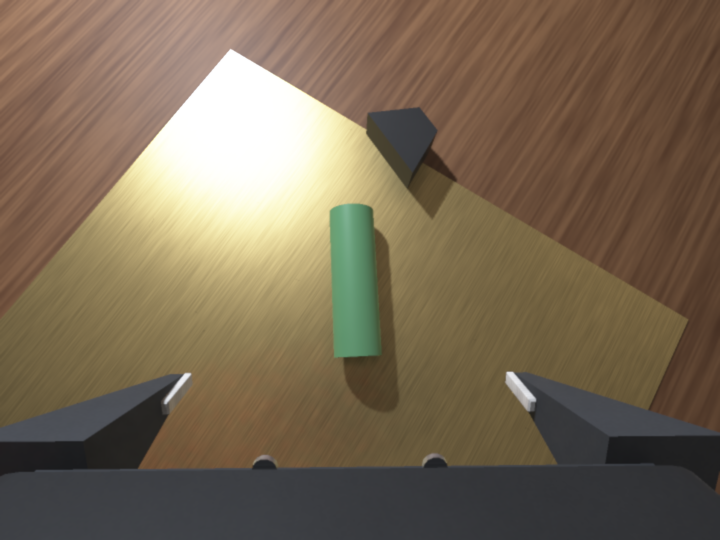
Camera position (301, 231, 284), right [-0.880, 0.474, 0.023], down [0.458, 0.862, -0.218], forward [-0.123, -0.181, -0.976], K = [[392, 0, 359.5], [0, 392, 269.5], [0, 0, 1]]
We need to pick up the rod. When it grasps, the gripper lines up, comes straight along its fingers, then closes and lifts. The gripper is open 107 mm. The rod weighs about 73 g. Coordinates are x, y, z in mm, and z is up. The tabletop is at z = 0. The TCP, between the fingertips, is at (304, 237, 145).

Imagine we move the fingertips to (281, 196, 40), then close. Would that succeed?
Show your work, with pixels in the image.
Open fingertips: (266, 290) and (436, 290)
Their height above the table: 40 mm
Way in: clear.
Between the pads: nothing. They close 9 mm short of it.
Answer: No

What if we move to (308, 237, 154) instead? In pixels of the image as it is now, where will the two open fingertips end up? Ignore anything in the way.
(170, 386) and (506, 384)
